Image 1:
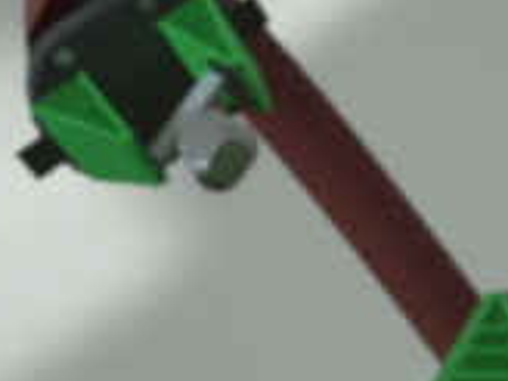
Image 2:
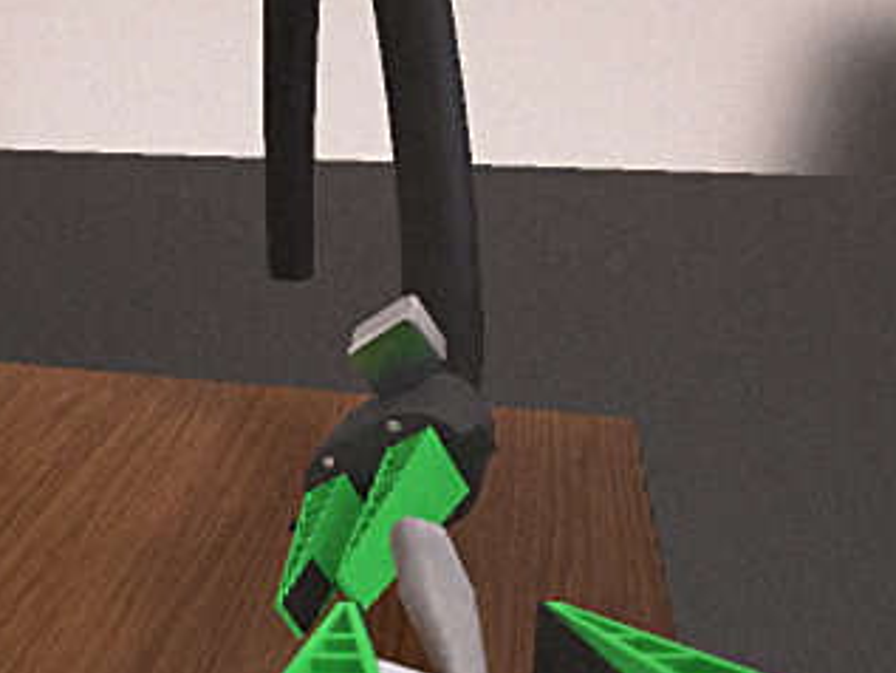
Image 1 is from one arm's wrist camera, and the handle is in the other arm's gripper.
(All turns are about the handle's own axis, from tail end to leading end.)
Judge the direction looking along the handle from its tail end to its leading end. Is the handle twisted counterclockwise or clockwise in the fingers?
Clockwise

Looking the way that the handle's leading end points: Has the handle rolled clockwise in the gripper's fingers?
Yes

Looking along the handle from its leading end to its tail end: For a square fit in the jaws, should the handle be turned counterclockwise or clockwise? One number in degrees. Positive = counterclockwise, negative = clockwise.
-18

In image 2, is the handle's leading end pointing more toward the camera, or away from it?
Away

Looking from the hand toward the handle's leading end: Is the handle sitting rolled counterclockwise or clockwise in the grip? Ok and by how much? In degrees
Clockwise, 18°
